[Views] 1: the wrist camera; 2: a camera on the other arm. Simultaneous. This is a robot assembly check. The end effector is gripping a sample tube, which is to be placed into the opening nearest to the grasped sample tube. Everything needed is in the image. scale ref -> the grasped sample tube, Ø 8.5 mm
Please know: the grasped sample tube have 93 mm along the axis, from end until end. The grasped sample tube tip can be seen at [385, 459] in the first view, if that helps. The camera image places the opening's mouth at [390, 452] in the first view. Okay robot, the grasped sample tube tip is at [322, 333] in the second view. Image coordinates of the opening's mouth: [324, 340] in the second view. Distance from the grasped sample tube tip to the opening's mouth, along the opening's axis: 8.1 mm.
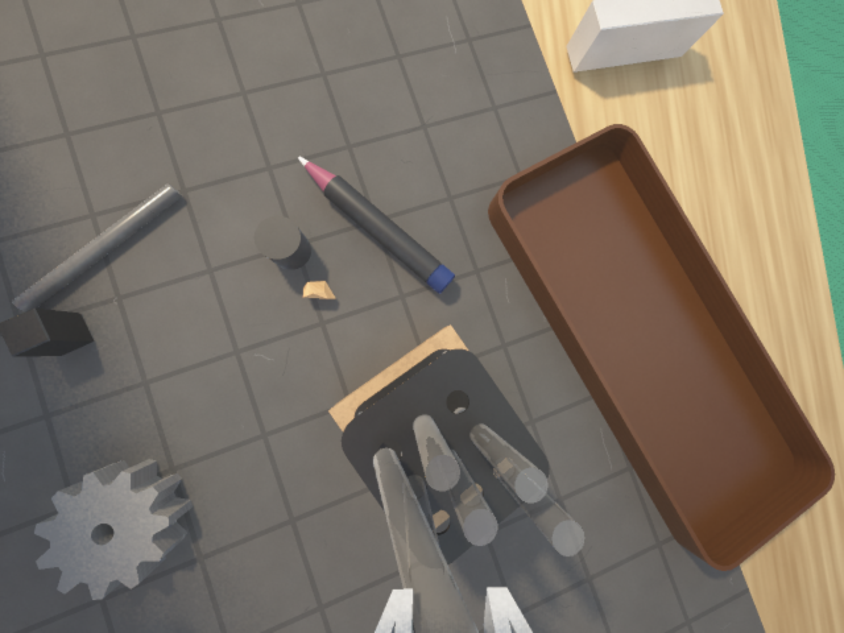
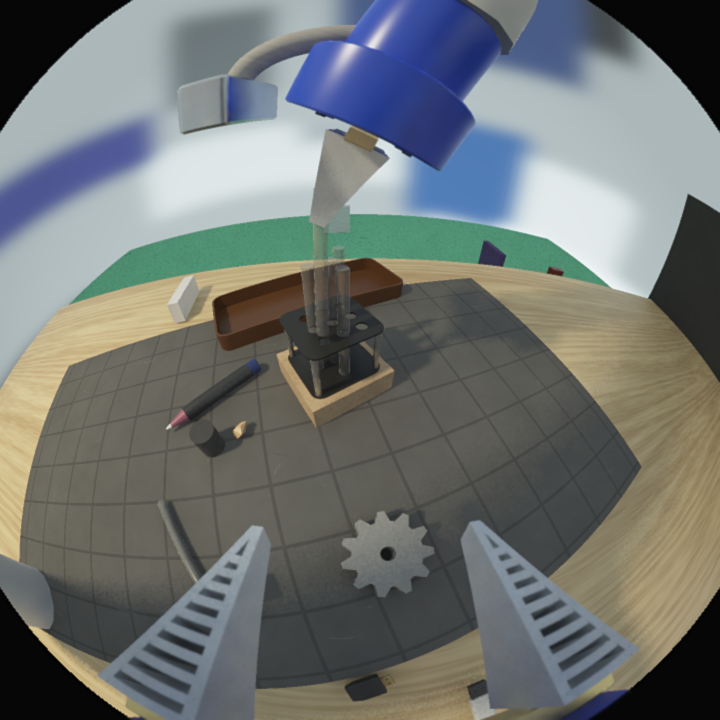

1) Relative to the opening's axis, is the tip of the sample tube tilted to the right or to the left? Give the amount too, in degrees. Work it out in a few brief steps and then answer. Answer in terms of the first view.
Tip at [385, 459]
50 mm back along its center line: [410, 532]
If it were straight, that would be at [379, 530]
The difference has a component of 31.1 px to the right
At about 4.64 px/mm, that's 31.1 / 4.64 = 6.7 mm
Its rear end leans asin(6.7 / 50) = 8° that way, so its tip points to the left
Answer: 8° left

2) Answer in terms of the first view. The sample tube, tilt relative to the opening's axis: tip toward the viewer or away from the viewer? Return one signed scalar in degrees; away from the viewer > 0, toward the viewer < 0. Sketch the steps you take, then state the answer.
If it were straight, the sample tube would be seen about 17° from end-on
It's seen about 19° from end-on
Its rear end leans 19 - 17 = 2° away from the viewer, so its tip points toward the viewer
Answer: -2
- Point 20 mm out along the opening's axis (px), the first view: [389, 470]
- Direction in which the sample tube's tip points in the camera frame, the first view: [-0.25, 0.07, 0.97]
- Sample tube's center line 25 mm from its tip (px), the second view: [321, 299]
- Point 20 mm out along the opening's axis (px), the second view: [322, 317]
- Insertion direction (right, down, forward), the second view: [-0.02, 0.71, 0.71]
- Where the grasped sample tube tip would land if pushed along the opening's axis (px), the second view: [323, 342]
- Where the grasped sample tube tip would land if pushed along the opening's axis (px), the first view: [385, 452]

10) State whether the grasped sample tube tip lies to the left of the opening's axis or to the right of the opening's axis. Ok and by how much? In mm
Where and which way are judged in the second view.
0.4 mm left
